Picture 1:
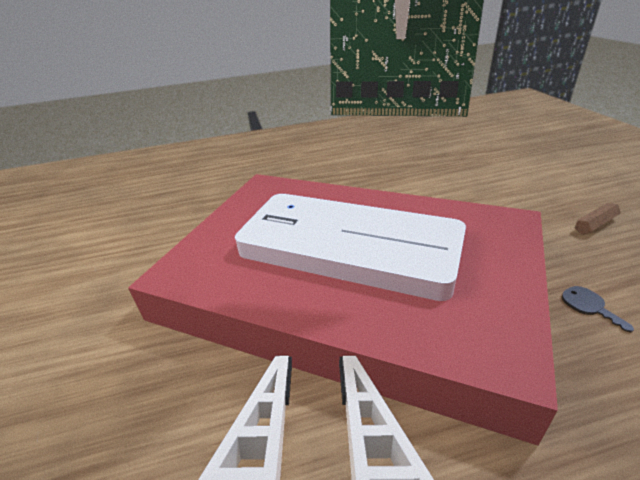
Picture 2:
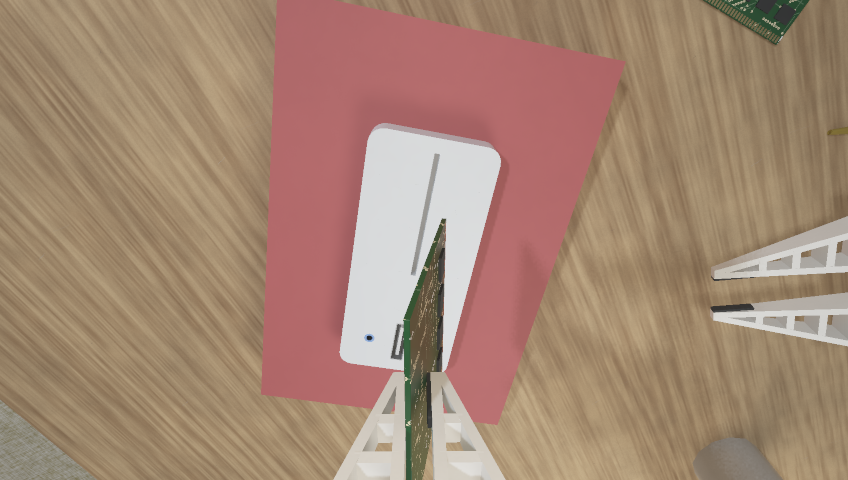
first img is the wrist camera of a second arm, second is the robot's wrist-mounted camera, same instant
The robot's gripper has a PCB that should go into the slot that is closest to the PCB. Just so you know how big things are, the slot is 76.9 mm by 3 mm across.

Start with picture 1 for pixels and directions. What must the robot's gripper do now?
Swing the PCB's rear end 10.8° to the near side, pivoting on its leading end. Roll it 10.4° clockwise, as seen from its rear end. Move the PCB 1 mm right and 6 mm to the far side. Then guide it straight in.
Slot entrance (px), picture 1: (392,239)
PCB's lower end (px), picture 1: (396,115)
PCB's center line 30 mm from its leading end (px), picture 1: (400,56)
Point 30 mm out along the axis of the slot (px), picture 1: (394,202)
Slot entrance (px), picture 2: (424,218)
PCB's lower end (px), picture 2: (442,307)
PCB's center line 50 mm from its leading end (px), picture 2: (418,401)
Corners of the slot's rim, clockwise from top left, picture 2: (434,154), (440,155), (415,275), (410,274)
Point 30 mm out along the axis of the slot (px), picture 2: (425,240)
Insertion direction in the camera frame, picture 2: [-0.01, -0.42, 0.91]
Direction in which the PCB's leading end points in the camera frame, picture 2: [0.18, -0.41, 0.90]
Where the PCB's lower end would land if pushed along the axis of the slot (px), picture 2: (434,220)
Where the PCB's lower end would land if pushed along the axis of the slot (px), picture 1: (390,243)
